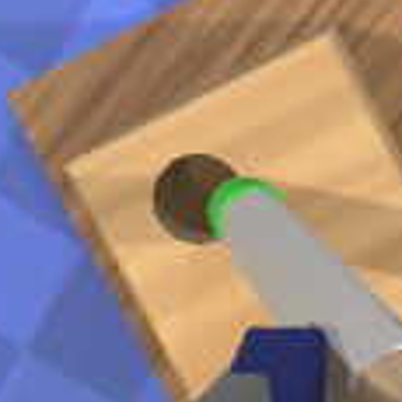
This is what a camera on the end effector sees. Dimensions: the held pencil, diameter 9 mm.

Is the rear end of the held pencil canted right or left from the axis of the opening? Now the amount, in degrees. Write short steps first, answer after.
Leading end at [242, 209]
50 mm back along its center line: [323, 307]
If it were straight, that would be at [193, 311]
The difference has a component of 129.1 px right
At about 10.98 px/mm, that's 129.1 / 10.98 = 11.8 mm
Its rear end leans asin(11.8 / 50) = 14° that way, so its leading end points left
=> 14° right

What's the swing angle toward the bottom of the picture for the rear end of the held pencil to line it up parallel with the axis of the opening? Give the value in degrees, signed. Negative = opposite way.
0

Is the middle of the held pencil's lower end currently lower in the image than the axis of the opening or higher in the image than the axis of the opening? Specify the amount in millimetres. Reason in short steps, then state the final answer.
Leading end at [242, 209], opening at [198, 199]
Gap along the axis ≈ 1.0 mm
Pushed straight in, it lands at [242, 207]
Its miss has a component of 8.5 px toward the bottom of the picture
Scale that way ≈ 7.56 px/mm
Offset = 8.5 / 7.56 = 1.1 mm
=> 1.1 mm lower
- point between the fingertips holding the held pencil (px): [397, 372]
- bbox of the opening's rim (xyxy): [152, 153, 244, 244]
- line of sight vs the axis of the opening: 12°
